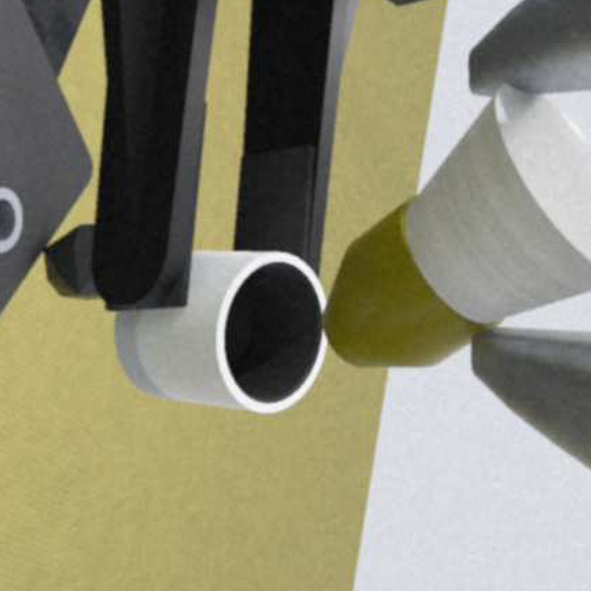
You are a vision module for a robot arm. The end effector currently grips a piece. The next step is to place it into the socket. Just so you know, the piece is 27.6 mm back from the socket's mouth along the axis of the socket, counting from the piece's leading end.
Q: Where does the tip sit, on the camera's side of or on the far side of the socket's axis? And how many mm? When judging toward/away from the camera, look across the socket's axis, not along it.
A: camera's side, 16.0 mm
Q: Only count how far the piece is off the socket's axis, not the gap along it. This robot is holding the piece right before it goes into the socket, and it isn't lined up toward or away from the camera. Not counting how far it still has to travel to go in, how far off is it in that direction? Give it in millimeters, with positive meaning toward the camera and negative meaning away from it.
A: +16.0 mm
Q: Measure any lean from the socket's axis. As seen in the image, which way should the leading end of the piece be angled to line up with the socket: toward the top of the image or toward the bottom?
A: top
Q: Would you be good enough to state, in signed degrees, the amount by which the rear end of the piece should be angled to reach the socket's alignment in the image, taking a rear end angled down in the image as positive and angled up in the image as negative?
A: +31°
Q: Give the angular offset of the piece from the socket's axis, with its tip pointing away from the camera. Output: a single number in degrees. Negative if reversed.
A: +5
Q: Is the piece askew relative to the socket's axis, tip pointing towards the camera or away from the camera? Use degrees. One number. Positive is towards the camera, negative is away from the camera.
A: -5
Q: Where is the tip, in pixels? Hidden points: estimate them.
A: [350, 334]
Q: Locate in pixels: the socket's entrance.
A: [276, 332]
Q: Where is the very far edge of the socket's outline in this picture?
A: [320, 335]
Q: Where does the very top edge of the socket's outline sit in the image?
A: [283, 265]
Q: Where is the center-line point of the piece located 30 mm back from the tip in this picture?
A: [521, 214]
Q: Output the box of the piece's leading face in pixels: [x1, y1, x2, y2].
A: [321, 301, 377, 367]
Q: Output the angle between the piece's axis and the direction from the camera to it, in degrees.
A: 54 degrees
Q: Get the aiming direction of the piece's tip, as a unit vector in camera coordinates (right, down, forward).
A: [-0.73, 0.52, 0.43]
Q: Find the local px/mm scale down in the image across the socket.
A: 6.2
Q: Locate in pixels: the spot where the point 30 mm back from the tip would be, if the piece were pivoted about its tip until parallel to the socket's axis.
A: [555, 349]
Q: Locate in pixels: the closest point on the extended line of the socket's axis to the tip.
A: [417, 342]
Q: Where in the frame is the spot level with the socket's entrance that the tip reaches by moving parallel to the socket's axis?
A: [202, 323]
